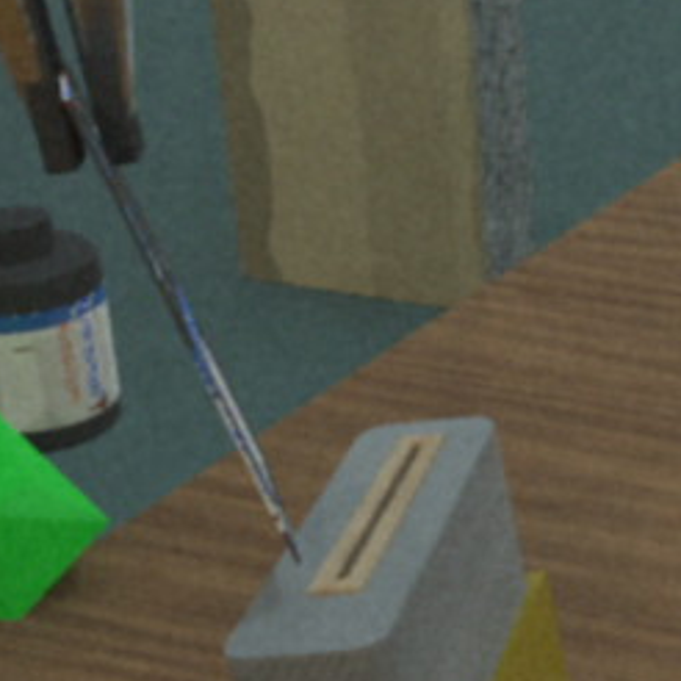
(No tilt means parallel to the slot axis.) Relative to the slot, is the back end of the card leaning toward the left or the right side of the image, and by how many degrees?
Toward the left side, 11 degrees
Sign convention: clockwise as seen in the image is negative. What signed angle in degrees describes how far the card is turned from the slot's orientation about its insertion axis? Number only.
25
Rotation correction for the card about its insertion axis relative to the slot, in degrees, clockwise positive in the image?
+25
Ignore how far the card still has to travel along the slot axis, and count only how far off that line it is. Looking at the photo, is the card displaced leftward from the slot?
Yes
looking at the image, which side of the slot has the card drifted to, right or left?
left
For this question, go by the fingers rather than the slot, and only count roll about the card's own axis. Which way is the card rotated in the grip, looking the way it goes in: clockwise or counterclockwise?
counterclockwise
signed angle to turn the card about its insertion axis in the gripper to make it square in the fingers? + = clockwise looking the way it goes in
+13°
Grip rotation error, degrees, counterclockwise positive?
+13°
